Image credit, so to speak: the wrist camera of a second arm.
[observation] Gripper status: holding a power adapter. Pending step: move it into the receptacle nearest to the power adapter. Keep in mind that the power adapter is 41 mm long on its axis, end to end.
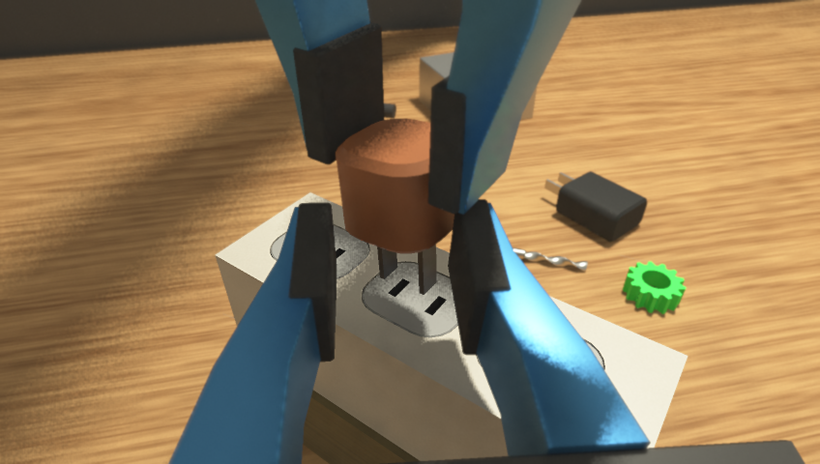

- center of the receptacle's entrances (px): [417, 296]
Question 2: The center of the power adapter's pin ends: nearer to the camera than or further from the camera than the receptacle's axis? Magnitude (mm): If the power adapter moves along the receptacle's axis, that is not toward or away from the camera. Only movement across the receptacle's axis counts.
4.1 mm nearer
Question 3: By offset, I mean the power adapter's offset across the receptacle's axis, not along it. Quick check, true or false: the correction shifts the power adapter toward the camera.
False
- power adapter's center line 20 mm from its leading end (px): [404, 217]
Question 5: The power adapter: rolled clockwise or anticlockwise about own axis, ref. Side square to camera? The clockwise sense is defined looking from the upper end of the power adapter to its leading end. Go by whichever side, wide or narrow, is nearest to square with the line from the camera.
clockwise
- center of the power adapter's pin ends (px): [408, 280]
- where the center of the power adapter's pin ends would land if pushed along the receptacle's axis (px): [408, 306]
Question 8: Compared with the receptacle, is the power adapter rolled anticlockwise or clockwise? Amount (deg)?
2° anticlockwise
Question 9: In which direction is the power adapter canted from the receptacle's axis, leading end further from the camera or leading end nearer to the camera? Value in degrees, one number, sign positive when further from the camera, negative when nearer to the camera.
-5
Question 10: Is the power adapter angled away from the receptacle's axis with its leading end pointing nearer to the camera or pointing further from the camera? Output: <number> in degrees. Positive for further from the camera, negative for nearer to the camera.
-5
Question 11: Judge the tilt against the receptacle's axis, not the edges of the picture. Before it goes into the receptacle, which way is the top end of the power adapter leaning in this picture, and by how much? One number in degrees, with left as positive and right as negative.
2°
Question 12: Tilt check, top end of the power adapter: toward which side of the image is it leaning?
Left
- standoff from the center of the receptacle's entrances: 9.9 mm
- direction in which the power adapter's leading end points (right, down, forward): [0.04, 0.84, 0.55]
